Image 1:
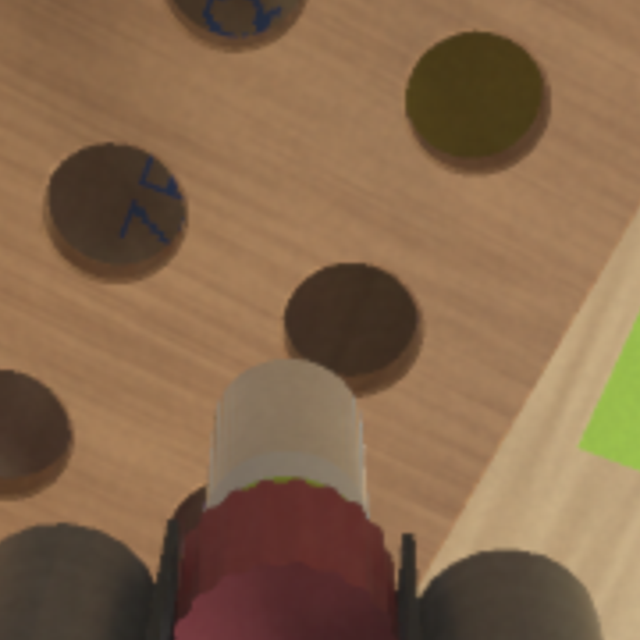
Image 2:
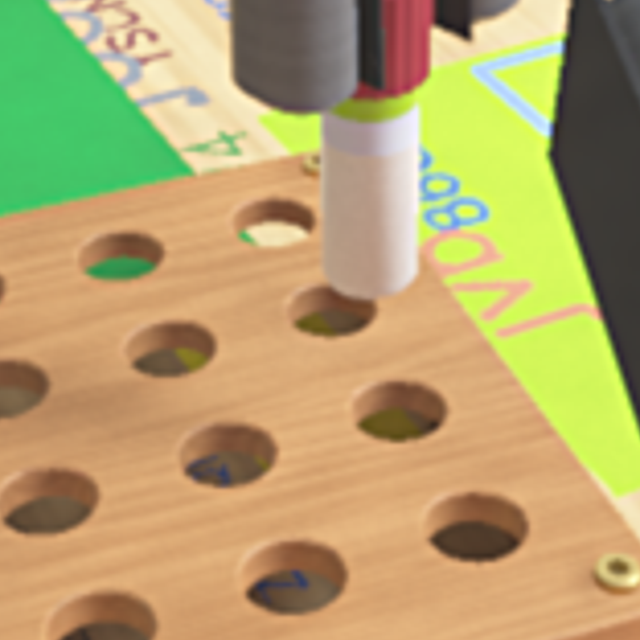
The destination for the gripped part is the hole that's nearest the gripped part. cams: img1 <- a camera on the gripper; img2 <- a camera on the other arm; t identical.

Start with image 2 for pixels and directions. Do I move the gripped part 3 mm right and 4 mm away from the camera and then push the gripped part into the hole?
Yes. It's already straight, so go ahead.
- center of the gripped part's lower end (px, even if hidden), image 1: (287, 423)
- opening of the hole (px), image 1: (351, 329)
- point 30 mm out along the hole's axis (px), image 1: (355, 468)
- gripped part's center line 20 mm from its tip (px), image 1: (286, 535)
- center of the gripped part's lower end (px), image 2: (369, 273)
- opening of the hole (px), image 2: (397, 409)
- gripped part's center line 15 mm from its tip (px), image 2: (369, 160)
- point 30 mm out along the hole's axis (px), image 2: (397, 194)
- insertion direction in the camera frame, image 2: [0.02, 0.92, 0.38]
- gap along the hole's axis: 22 mm
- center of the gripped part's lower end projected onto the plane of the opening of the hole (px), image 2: (370, 428)
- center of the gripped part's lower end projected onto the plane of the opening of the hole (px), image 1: (291, 327)
